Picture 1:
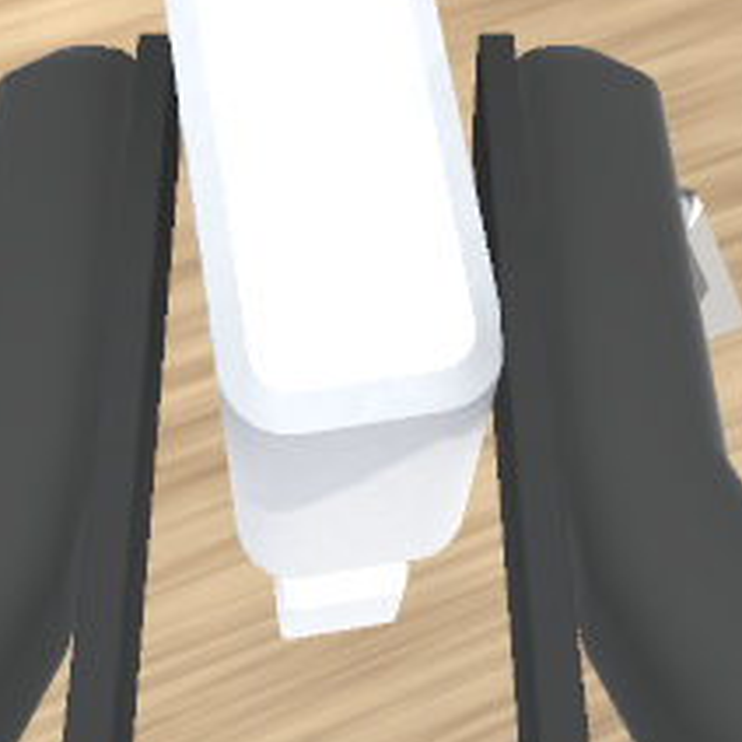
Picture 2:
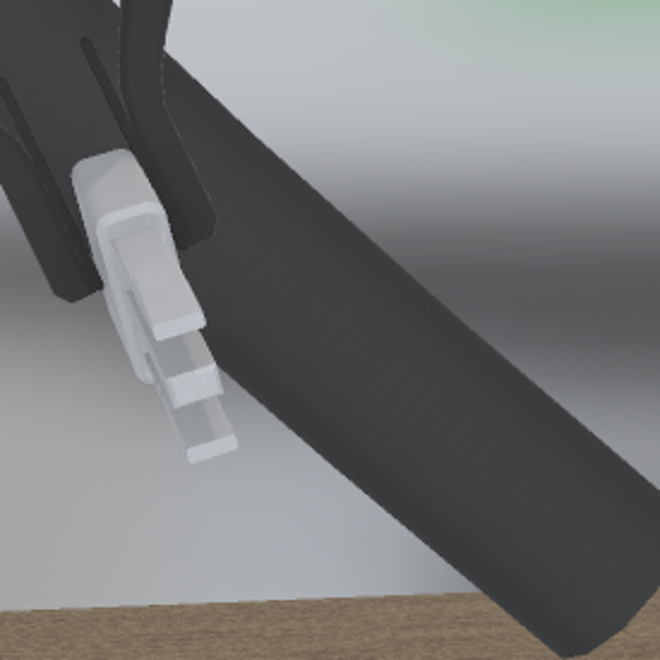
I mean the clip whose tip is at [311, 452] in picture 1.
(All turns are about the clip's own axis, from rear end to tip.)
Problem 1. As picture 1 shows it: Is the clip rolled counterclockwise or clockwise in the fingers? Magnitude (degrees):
9° counterclockwise
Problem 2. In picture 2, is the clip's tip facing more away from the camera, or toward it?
Toward
